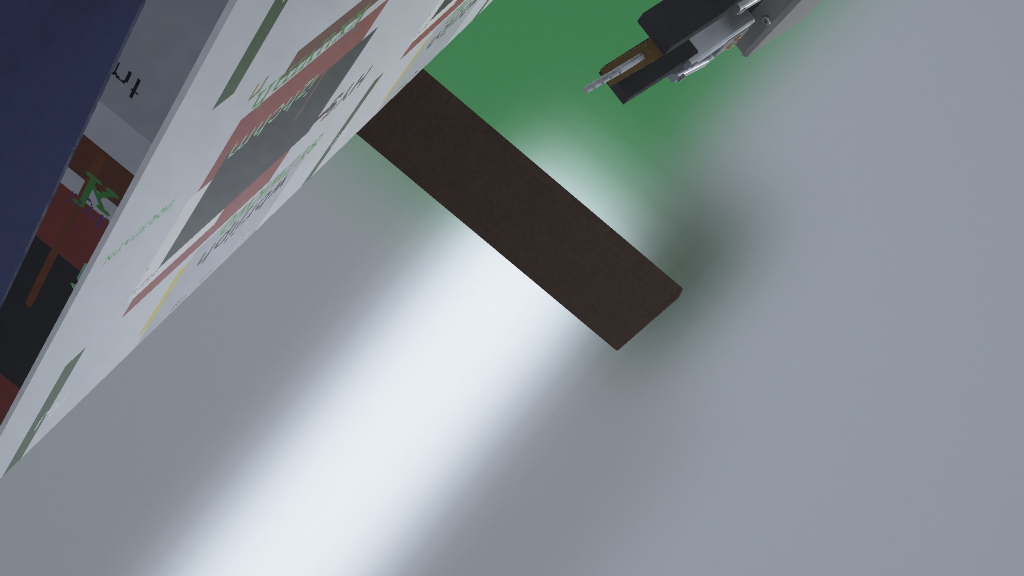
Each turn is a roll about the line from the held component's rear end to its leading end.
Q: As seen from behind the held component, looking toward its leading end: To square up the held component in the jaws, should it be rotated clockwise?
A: Yes

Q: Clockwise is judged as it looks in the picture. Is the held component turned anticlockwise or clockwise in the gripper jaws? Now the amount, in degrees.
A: Clockwise, 12.5°
